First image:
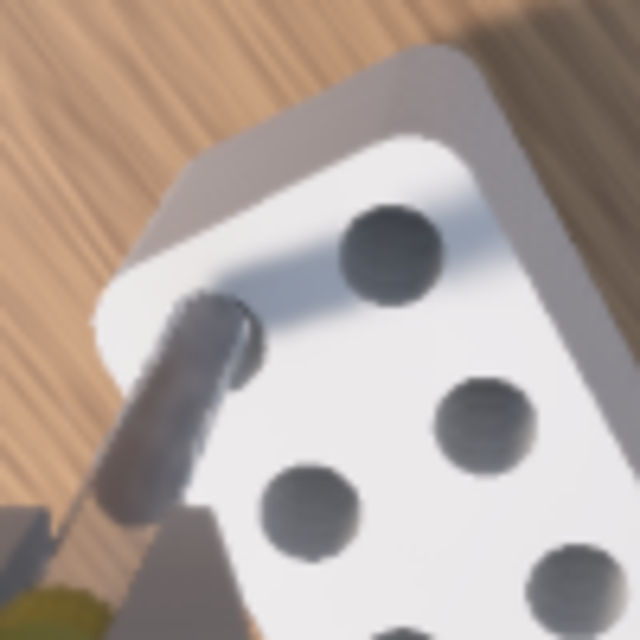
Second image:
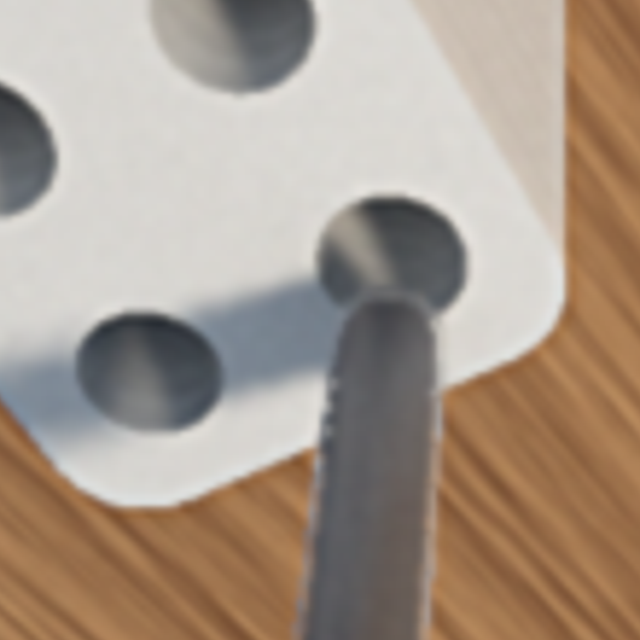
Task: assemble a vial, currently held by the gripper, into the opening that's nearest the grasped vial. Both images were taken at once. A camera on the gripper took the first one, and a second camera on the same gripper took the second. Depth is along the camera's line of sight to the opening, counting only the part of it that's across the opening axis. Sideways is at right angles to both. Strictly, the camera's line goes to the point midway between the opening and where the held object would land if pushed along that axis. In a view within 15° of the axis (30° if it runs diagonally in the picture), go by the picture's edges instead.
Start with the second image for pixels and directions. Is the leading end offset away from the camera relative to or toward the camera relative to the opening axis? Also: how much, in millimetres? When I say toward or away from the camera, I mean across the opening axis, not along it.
Away, 3.3 mm
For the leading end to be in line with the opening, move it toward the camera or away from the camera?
Toward
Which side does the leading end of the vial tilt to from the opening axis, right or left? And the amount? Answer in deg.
0°
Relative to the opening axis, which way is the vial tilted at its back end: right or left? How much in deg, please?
0°
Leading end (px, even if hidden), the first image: x=209, y=324
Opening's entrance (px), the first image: x=213, y=345
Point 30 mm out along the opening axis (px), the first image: x=162, y=463
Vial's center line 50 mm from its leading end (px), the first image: x=109, y=545
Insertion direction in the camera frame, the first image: [0.01, -0.18, 0.98]
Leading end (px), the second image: x=389, y=329
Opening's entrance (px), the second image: x=392, y=263
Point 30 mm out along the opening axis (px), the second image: x=366, y=530
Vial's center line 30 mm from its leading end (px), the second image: x=364, y=606
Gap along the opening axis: 3.3 mm
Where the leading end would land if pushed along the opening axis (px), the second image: x=392, y=303
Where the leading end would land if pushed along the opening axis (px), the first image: x=214, y=313
